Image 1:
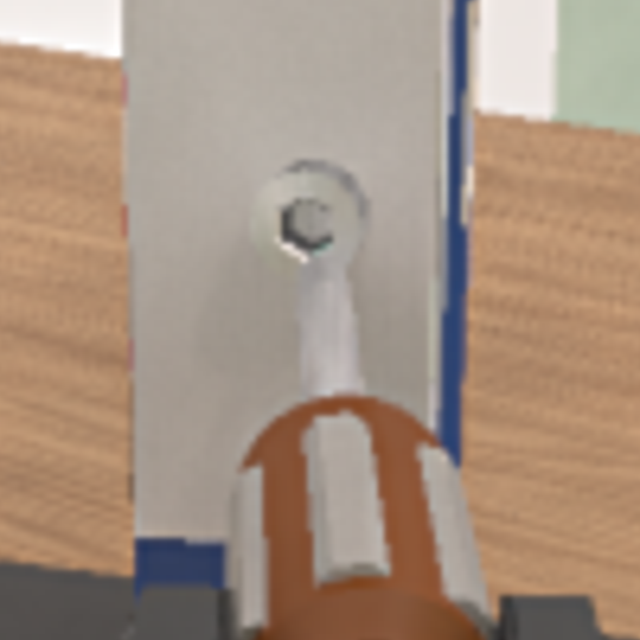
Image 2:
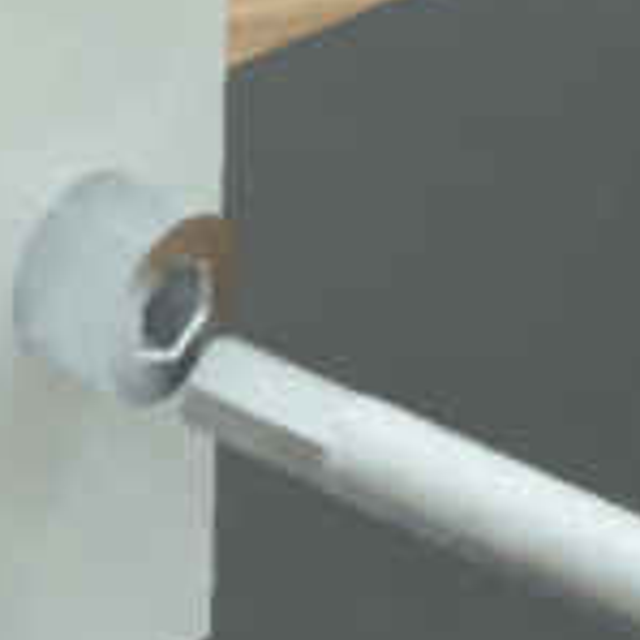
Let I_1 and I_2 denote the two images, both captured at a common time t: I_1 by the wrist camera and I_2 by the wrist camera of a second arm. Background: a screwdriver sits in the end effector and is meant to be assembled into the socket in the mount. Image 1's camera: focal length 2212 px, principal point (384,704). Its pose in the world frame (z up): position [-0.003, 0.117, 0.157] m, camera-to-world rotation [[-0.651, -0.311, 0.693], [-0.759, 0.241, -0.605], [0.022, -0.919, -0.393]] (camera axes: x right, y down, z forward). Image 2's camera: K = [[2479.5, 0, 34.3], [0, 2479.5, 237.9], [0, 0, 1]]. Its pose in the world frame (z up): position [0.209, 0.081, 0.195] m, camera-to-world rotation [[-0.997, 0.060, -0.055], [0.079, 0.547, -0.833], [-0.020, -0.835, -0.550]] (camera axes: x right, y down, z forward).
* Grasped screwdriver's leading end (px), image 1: (320,279)
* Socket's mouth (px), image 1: (305,227)
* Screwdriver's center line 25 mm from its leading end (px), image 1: (329,359)
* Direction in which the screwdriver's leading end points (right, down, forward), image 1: [-0.06, -0.50, 0.87]
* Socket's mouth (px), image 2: (175,310)
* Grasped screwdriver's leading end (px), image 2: (201,377)
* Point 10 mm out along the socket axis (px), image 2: (308,374)
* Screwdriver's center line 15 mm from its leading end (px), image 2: (419,476)
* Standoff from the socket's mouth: 0.7 mm
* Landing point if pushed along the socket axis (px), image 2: (193,372)
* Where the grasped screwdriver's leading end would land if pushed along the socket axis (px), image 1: (321,278)
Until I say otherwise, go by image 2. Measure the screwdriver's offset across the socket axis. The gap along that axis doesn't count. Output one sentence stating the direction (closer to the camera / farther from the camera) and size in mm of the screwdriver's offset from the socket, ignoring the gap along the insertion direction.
The screwdriver is 5.2 mm farther from the camera.
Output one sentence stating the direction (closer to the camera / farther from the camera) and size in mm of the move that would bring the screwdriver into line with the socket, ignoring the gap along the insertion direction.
Move it 5.2 mm closer to the camera.
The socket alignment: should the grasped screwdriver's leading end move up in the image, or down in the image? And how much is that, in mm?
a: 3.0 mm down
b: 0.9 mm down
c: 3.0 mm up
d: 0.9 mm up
c
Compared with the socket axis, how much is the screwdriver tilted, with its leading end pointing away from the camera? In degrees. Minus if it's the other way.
-12
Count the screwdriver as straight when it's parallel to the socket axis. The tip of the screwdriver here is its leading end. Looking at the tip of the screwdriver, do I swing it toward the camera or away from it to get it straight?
Away
